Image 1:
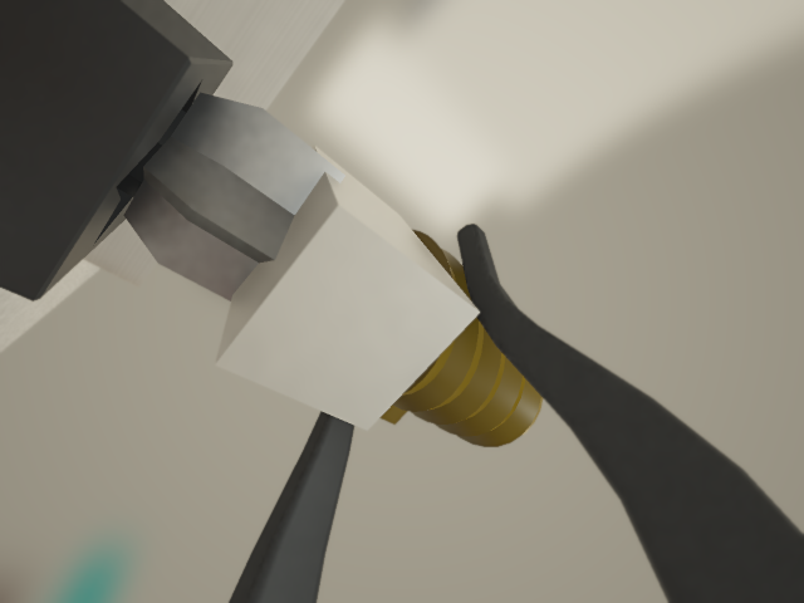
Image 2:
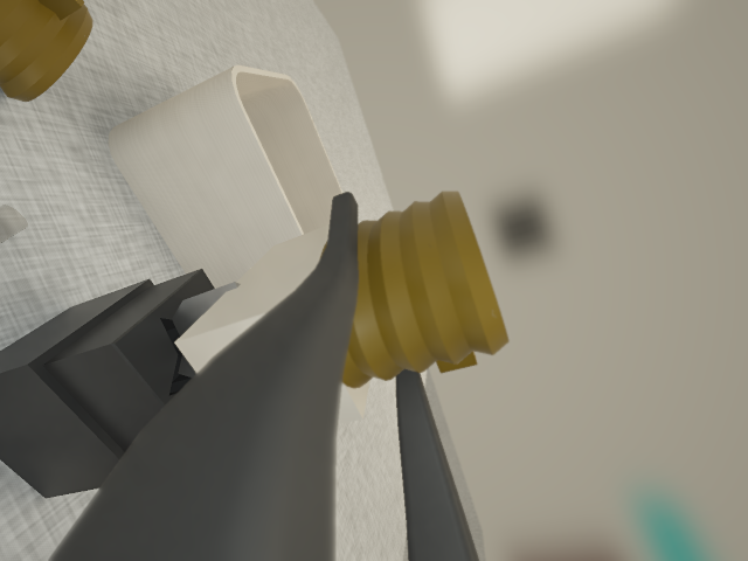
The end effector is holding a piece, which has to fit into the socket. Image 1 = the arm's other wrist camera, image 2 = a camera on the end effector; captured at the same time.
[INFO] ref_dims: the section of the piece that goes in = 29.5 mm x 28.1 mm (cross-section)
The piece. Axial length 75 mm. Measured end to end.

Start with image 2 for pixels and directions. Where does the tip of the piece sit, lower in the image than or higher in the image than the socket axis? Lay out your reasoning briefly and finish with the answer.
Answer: Leading end at (203, 345), socket at (203, 352)
Gap along the axis ≈ 0.6 mm
Pushed straight in, it lands at (201, 345)
Its miss has a component of 7.5 px up in the image
Scale that way ≈ 3.73 px/mm
Offset = 7.5 / 3.73 = 2.0 mm
=> Higher

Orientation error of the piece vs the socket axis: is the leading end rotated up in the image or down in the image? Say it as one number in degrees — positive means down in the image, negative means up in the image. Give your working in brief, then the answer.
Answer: Leading end at (203, 345)
50 mm back along its center line: (374, 291)
If it were straight, that would be at (376, 294)
The difference has a component of 3.8 px up in the image
At about 4.28 px/mm, that's 3.8 / 4.28 = 0.9 mm
Its tail end leans asin(0.9 / 50) = 1° that way, so its leading end points down in the image
=> 1

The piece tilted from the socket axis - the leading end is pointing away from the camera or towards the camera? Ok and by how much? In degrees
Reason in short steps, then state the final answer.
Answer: If it were straight, the piece would be seen about 49° from end-on
It's seen about 48° from end-on
Its tail end leans 49 - 48 = 1° towards the camera, so its leading end points away from the camera
=> 1 degree away
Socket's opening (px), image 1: (154, 160)
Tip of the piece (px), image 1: (166, 152)
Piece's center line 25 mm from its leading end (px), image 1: (304, 244)
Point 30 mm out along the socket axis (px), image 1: (316, 268)
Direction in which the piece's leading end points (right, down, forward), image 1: [-0.72, -0.49, -0.49]
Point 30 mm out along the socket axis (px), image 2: (301, 324)
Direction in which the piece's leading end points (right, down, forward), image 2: [-0.92, 0.30, 0.26]
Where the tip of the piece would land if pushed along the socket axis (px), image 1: (162, 149)

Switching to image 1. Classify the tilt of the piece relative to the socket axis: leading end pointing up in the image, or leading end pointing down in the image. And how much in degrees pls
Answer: 1 degree down
